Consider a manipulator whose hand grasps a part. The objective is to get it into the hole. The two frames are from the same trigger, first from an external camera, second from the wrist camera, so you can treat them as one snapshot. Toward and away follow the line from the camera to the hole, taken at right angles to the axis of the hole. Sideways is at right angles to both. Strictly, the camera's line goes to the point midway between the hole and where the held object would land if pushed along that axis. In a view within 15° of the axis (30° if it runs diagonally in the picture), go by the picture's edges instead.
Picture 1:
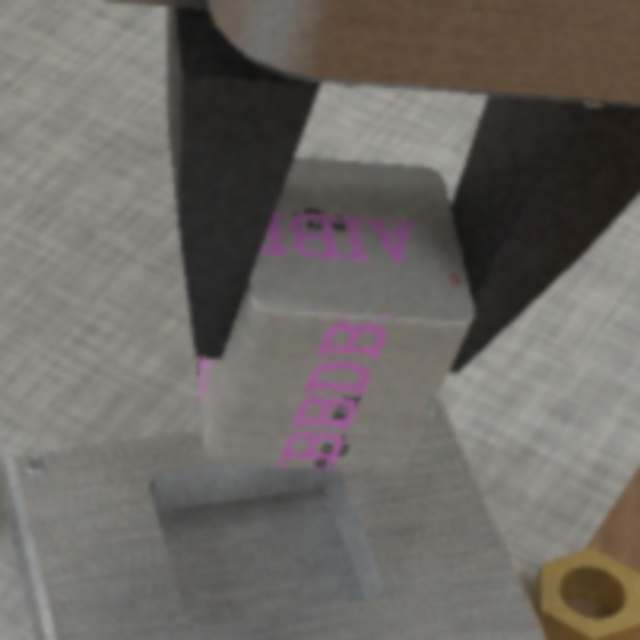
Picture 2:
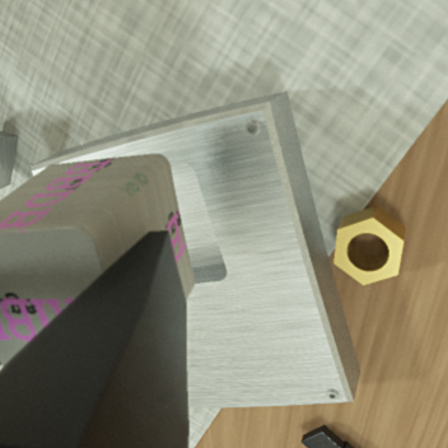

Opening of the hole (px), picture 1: [263, 534]
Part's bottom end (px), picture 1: [296, 390]
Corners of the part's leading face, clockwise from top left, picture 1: [189, 310], [381, 322], [409, 475], [205, 464]
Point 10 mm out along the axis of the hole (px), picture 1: [268, 500]
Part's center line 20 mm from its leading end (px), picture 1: [323, 314]
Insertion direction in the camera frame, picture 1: [0.00, 0.59, 0.81]
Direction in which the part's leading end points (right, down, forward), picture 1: [-0.12, 0.56, 0.82]
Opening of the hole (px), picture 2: [158, 231]
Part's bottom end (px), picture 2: [117, 228]
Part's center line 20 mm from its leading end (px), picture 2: [82, 269]
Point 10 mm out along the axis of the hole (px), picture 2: [142, 245]
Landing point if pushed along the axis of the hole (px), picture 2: [164, 191]
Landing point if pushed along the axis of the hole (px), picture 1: [281, 483]

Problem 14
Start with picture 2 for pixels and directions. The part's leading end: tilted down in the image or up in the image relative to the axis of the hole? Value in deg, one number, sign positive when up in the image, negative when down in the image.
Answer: 5

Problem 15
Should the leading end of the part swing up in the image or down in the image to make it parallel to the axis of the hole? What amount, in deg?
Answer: 5 degrees down

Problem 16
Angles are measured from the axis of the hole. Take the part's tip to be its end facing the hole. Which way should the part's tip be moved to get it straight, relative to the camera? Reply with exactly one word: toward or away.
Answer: toward

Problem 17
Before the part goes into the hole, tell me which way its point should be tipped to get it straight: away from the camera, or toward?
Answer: Toward

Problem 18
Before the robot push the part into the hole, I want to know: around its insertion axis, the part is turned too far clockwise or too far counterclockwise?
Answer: Too far clockwise

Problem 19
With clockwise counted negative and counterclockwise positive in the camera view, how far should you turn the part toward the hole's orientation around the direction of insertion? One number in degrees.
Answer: +9°

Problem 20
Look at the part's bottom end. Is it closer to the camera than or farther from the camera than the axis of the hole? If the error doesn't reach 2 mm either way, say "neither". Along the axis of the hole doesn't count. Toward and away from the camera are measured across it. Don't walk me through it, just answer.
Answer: Closer
